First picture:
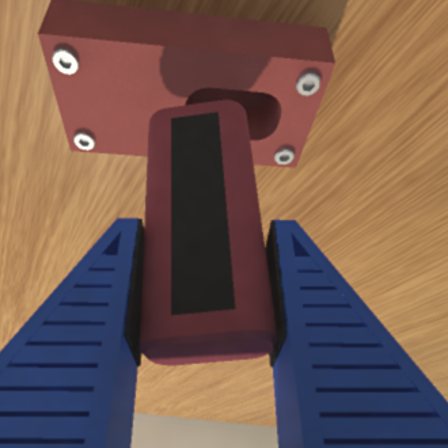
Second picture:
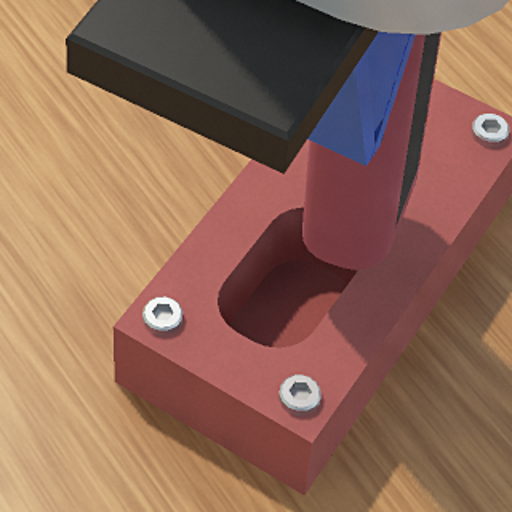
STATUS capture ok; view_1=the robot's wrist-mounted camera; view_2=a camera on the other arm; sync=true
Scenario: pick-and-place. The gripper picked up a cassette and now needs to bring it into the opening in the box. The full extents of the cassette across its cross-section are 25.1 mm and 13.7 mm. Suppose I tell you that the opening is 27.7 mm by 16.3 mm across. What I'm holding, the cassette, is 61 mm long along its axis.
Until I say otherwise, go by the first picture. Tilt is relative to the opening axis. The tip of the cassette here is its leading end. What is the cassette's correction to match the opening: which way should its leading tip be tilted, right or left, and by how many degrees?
Right, 3 degrees
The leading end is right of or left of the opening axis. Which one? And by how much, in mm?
9.3 mm left
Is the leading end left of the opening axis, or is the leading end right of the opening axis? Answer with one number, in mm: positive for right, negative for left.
-9.3
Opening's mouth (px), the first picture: [232, 116]
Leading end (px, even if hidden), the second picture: [360, 204]
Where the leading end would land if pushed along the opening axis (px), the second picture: [353, 248]
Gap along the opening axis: 11.7 mm
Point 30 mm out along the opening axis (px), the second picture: [305, 156]
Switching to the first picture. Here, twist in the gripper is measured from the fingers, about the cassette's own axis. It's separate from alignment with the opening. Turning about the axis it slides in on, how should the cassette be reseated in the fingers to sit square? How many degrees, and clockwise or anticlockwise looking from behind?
8 degrees clockwise
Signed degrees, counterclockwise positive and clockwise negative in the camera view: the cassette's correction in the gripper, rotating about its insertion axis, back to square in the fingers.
-8°
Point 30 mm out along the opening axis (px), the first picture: [235, 195]
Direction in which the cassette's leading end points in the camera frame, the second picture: [0.02, 0.61, 0.79]
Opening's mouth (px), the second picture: [292, 275]
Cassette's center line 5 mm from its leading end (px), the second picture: [362, 185]
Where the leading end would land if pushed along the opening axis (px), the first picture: [199, 95]
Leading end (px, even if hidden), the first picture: [198, 124]
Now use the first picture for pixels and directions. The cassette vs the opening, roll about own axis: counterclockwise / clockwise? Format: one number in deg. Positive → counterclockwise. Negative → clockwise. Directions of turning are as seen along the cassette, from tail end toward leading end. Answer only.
+12
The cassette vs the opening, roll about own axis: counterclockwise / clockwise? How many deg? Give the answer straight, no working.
12° counterclockwise
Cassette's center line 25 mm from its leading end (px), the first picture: [201, 199]
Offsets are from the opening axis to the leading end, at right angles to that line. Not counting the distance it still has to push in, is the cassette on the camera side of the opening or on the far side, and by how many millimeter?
On the camera side, 6.5 mm.
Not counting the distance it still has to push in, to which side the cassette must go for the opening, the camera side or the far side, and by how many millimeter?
To the far side, 6.5 mm.
